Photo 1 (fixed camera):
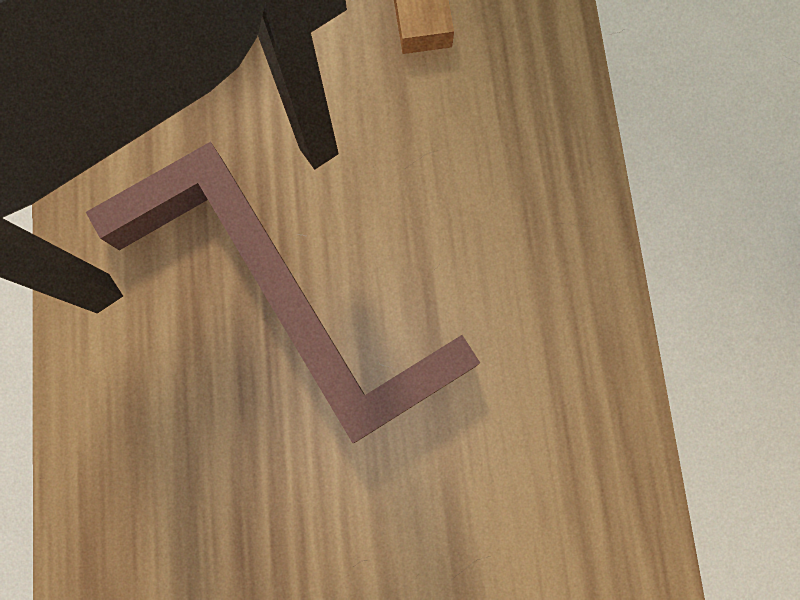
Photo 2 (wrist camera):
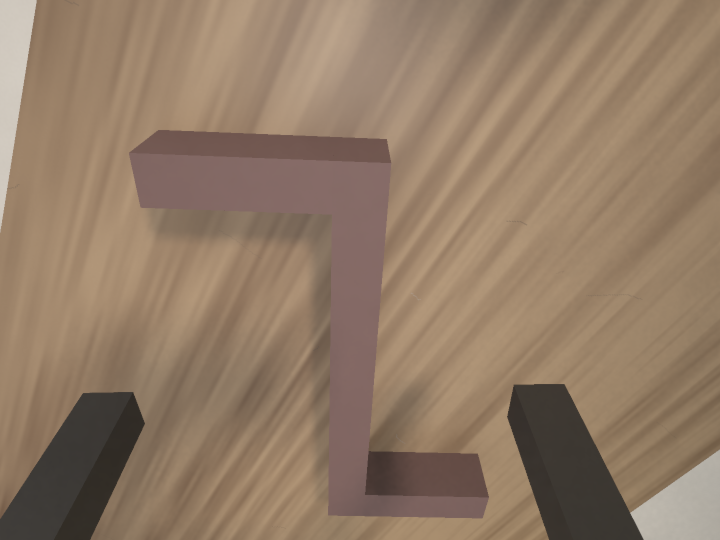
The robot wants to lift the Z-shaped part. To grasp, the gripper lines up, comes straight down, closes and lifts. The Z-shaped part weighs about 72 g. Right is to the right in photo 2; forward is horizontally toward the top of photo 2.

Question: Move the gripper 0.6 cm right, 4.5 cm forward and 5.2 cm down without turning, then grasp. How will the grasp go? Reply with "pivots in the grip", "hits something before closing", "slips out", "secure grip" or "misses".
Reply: hits something before closing

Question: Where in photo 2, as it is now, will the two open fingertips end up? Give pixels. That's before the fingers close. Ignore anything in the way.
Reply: (194, 158) and (506, 151)

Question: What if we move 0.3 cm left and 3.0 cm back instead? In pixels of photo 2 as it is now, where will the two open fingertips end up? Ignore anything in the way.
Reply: (158, 478) and (481, 472)
